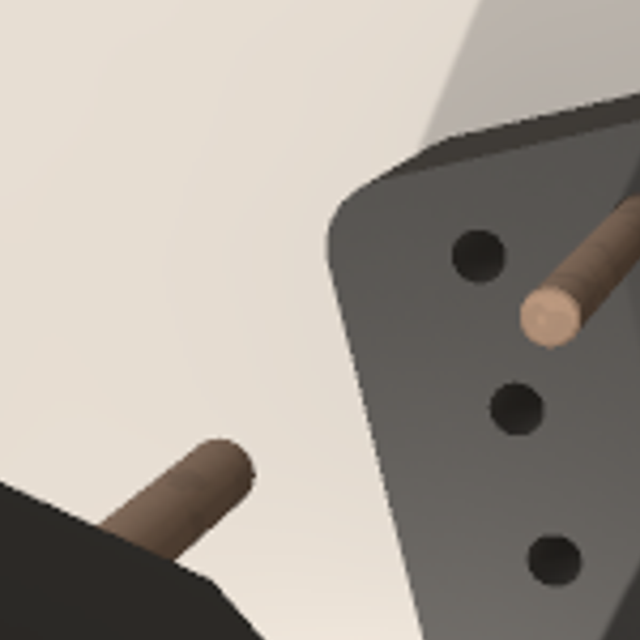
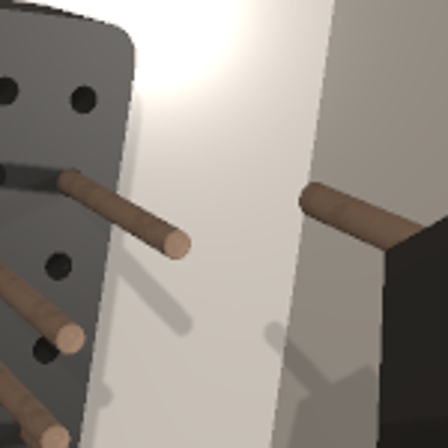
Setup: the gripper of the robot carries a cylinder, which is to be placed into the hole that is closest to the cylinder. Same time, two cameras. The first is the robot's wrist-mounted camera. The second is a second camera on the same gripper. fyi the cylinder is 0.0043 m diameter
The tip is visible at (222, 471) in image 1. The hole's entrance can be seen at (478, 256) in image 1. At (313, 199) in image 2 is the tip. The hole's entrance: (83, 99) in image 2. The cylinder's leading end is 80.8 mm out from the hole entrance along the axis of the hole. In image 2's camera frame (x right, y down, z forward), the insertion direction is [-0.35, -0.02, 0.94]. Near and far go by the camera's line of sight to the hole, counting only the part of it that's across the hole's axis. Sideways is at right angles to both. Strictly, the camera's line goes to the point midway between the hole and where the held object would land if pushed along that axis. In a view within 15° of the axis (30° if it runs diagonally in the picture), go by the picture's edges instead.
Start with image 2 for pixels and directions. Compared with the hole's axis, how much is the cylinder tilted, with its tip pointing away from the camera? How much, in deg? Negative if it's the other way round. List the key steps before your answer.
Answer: If it were straight, the cylinder would be seen about 31° from end-on
It's seen about 31° from end-on
Its back end leans 31 - 31 = 0°
Final answer: 0

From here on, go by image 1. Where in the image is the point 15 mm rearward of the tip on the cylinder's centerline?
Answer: (147, 534)

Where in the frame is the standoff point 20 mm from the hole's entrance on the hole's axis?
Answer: (431, 296)

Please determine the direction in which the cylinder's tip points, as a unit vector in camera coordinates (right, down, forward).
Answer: [0.38, -0.18, 0.91]

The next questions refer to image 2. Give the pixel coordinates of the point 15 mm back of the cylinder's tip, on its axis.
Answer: (377, 227)

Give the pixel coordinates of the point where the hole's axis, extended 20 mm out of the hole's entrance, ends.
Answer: (127, 118)

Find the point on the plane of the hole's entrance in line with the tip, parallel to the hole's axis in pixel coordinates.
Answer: (83, 100)

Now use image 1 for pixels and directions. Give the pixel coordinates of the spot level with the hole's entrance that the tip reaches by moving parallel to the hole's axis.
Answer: (478, 256)
